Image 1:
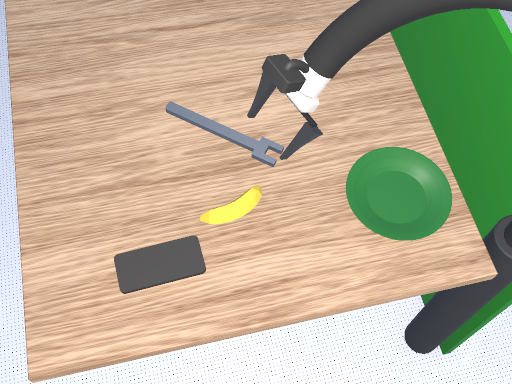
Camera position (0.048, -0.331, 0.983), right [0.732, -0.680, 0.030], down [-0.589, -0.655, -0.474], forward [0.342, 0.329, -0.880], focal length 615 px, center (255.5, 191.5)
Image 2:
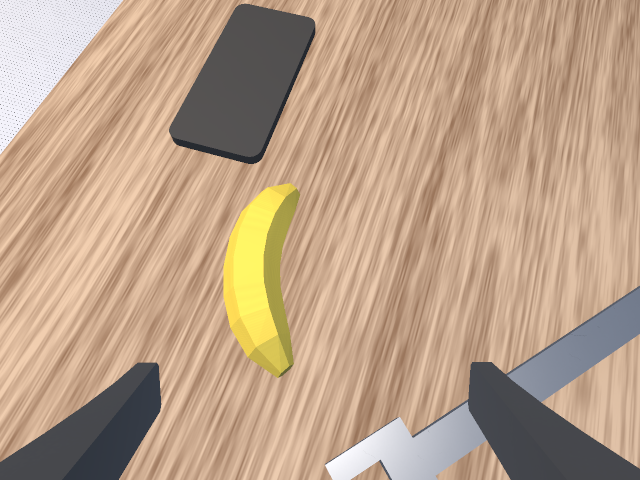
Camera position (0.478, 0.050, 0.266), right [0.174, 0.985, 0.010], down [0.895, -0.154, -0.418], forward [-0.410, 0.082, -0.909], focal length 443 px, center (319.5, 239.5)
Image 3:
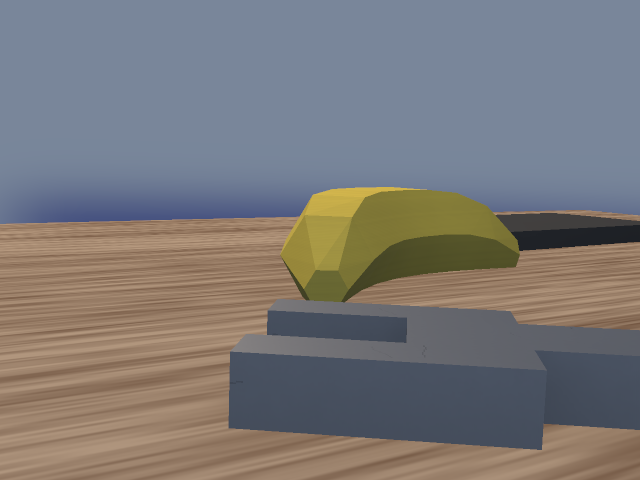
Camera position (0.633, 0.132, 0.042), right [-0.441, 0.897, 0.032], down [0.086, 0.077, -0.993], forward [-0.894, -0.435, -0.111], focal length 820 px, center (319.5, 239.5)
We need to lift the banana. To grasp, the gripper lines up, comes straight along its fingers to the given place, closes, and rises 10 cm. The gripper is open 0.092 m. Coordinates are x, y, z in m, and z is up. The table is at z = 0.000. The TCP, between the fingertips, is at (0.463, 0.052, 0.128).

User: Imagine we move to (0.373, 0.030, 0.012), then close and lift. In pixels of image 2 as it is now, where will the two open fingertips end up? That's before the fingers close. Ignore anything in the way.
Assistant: (178, 263) and (328, 263)

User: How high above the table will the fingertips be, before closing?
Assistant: 0.012 m

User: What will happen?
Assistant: It's held firmly, and lifts cleanly.

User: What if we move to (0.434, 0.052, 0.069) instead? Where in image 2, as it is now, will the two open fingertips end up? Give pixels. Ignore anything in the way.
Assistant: (200, 333) and (407, 333)

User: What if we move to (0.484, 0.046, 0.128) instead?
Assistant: (139, 468) and (471, 467)

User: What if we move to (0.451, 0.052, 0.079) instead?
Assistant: (197, 369) and (421, 369)

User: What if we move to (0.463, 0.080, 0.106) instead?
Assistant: (261, 378) and (525, 377)

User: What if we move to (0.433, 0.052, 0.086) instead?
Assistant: (191, 323) and (414, 323)

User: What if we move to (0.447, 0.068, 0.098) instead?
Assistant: (227, 345) and (470, 345)
